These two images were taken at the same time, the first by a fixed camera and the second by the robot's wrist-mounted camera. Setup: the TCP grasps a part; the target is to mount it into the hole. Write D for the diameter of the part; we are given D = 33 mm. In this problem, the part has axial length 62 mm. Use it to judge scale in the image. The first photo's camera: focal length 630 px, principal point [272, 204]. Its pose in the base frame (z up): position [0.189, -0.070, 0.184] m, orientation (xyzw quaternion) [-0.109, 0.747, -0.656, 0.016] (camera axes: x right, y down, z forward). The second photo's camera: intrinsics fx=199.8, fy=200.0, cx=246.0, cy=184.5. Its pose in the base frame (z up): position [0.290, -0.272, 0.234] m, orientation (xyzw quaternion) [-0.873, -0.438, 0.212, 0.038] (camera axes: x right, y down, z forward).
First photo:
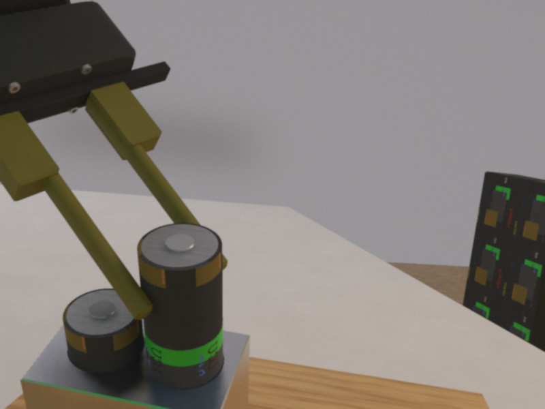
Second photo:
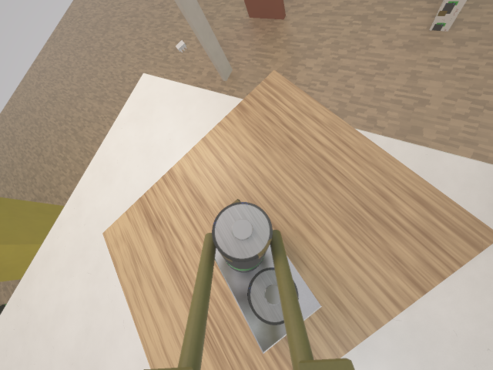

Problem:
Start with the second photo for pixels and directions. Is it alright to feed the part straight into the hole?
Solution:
Yes. It's lined up and straight, so push it straight in.

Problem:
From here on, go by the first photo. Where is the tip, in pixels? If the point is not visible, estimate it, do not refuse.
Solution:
[185, 360]

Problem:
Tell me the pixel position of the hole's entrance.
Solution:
[185, 360]

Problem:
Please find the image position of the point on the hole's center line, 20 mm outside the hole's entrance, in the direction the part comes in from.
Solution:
[184, 325]

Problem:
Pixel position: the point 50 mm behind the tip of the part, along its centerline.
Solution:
[181, 267]

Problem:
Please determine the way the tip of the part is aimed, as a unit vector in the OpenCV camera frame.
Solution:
[-0.03, 0.86, 0.51]

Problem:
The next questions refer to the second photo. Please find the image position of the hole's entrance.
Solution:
[244, 249]

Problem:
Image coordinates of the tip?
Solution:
[244, 250]

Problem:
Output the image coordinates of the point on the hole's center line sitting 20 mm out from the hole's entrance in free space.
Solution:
[243, 244]

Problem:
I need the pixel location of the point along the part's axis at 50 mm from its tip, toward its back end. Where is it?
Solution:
[242, 234]

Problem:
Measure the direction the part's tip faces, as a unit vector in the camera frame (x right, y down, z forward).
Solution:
[0.00, 0.47, 0.88]

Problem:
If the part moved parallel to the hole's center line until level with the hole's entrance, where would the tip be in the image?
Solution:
[244, 250]

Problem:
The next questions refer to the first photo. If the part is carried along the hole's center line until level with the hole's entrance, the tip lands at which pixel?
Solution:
[185, 360]
